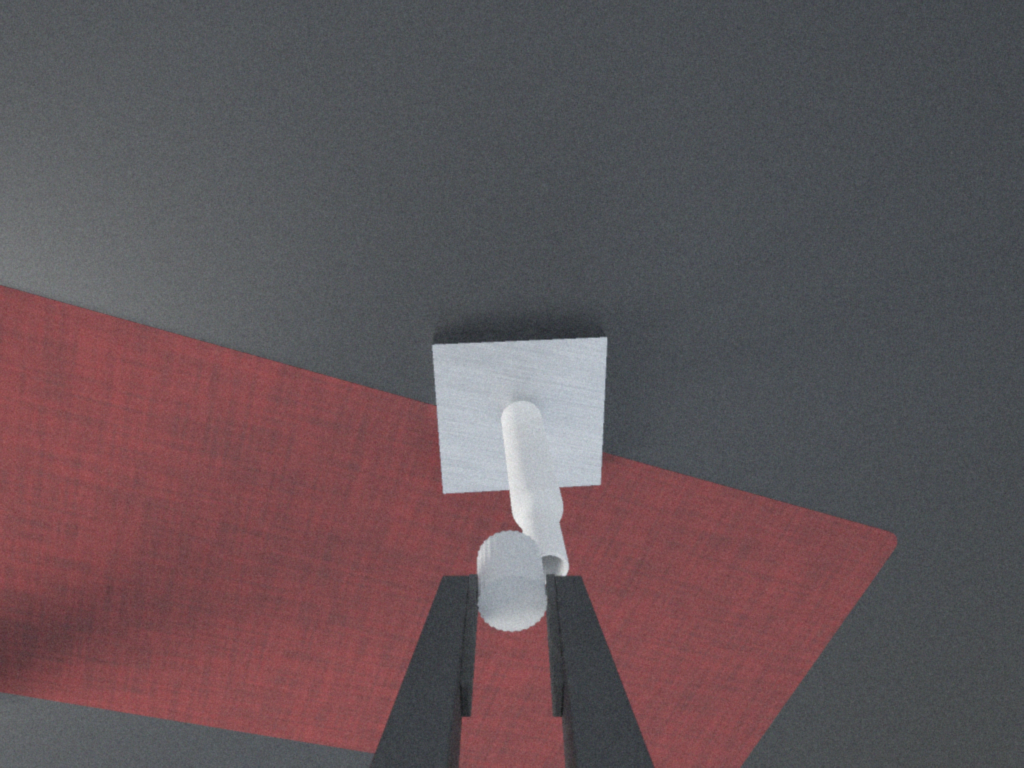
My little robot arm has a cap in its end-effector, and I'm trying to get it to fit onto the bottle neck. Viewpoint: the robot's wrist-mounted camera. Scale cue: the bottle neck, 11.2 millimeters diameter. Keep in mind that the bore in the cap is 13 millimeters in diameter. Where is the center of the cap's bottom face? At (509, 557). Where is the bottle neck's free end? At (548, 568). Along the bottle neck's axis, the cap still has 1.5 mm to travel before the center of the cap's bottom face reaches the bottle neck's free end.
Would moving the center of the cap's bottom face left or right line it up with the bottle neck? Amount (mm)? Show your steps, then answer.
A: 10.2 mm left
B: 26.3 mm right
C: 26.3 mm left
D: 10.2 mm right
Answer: Leading end at (509, 557), bottle neck at (548, 568)
Gap along the axis ≈ 1.5 mm
Pushed straight on, it lands at (509, 553)
Its miss has a component of 37.1 px left
Scale that way ≈ 3.65 px/mm
Offset = 37.1 / 3.65 = 10.2 mm
Answer: D

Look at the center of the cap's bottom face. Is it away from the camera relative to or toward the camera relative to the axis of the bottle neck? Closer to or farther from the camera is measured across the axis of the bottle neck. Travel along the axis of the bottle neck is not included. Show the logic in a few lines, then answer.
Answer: Leading end at (509, 557), bottle neck at (548, 568)
Gap along the axis ≈ 1.5 mm
Pushed straight on, it lands at (509, 553)
Its miss has a component of 20.4 px toward the camera
Scale that way ≈ 2.9 px/mm
Offset = 20.4 / 2.9 = 7.0 mm
Answer: Toward

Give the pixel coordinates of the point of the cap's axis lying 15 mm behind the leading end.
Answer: (512, 594)

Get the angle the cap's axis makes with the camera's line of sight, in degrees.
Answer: 36 degrees

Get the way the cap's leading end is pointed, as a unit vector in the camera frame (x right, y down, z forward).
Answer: [-0.05, -0.36, 0.93]

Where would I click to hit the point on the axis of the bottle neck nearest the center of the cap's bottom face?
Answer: (549, 572)
